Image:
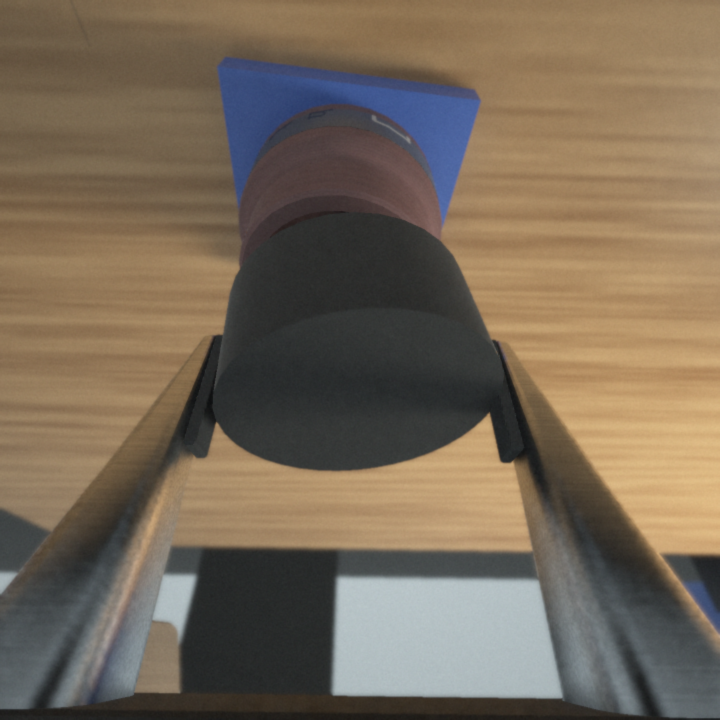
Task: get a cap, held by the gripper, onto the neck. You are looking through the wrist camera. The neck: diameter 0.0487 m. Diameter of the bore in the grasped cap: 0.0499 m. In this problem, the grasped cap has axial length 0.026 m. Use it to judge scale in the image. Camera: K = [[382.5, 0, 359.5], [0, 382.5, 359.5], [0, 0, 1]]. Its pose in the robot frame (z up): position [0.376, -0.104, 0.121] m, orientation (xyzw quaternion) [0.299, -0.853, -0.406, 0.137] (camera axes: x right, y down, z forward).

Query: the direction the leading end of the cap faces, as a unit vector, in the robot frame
[0.09, 0.07, -0.99]
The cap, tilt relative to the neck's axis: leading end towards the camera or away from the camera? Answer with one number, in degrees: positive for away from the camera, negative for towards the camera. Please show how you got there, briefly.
Leading end at (349, 319)
20 mm back along its center line: (358, 388)
If it were straight, that would be at (347, 389)
The difference has a component of 0.5 px towards the camera
At about 2.85 px/mm, that's 0.5 / 2.85 = 0.2 mm
Its tail end leans asin(0.2 / 20) = 1° that way, so its leading end points away from the camera
So: 1
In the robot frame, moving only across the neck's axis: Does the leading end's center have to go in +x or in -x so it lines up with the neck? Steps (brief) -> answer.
Move right ≈ -3.4 mm, along [-0.83, -0.56, 0.00]
Move away from the camera ≈ -0.9 mm, along [-0.56, 0.83, 0.00]
x: -3.4 × -0.83 + -0.9 × -0.56 = 3.3 mm
So: +x
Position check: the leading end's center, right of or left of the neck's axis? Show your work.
Leading end at (349, 319), neck at (337, 285)
Gap along the axis ≈ 10.9 mm
Pushed straight on, it lands at (350, 288)
Its miss has a component of 13.4 px right
Scale that way ≈ 3.97 px/mm
Offset = 13.4 / 3.97 = 3.4 mm
So: right
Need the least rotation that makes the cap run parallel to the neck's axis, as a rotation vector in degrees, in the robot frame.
[-4, 5, 0]
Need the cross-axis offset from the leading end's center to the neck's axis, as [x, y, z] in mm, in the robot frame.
[3.3, 1.1, 0.0]
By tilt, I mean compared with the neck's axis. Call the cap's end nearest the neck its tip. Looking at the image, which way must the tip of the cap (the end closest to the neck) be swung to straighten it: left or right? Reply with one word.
right
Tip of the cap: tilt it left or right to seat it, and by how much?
Right by 7°
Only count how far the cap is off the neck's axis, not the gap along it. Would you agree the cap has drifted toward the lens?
No
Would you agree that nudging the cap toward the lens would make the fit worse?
No
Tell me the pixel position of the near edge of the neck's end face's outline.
(340, 195)
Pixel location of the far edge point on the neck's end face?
(335, 346)
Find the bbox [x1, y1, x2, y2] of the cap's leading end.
[229, 212, 463, 386]
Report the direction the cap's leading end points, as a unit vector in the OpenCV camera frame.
[-0.11, -0.77, 0.63]
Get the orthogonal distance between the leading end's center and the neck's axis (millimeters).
3.5 mm
